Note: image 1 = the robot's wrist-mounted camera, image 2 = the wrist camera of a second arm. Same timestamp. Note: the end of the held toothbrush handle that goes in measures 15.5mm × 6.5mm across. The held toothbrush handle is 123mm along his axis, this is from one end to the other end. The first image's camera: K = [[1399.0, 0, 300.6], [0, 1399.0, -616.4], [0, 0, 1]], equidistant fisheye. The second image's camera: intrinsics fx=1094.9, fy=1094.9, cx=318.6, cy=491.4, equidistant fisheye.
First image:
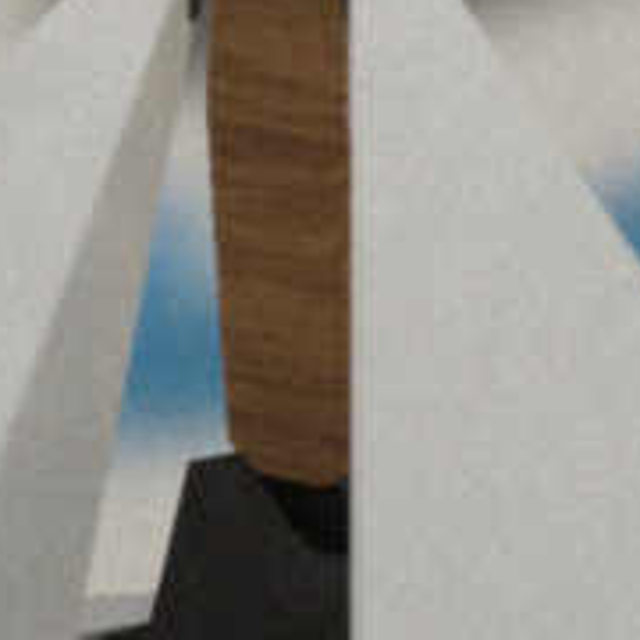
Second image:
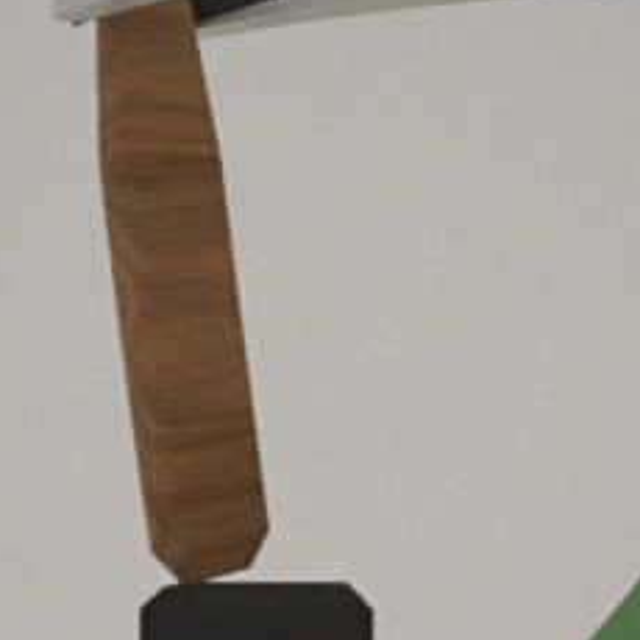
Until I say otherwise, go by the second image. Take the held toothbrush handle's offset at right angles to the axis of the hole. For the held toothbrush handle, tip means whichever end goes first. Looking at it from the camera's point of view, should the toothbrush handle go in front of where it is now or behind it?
front
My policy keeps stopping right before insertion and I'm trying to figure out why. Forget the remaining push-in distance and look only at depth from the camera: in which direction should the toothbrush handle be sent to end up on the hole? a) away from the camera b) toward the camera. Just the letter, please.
b
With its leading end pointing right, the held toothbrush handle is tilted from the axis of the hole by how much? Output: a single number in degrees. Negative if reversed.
8
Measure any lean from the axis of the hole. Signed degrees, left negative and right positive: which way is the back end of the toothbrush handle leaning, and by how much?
-8°
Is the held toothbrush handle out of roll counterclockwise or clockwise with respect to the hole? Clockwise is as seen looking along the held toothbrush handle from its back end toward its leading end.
counterclockwise
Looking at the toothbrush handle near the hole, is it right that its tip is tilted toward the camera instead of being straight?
No
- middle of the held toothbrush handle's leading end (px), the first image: (297, 468)
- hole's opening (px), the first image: (312, 503)
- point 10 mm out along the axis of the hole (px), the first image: (331, 444)
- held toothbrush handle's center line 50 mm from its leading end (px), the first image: (283, 99)
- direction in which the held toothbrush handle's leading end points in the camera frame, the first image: [0.03, 1.00, 0.00]
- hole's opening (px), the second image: (255, 584)
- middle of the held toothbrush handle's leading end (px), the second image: (216, 574)
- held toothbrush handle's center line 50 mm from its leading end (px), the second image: (159, 145)
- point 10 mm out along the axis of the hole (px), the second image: (255, 498)
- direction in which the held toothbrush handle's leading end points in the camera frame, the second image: [0.13, 0.98, 0.12]
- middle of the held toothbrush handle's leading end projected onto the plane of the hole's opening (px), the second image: (216, 584)
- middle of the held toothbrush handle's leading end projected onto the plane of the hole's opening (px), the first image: (295, 475)
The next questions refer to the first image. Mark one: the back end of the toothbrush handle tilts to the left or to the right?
left
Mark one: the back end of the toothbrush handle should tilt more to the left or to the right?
right
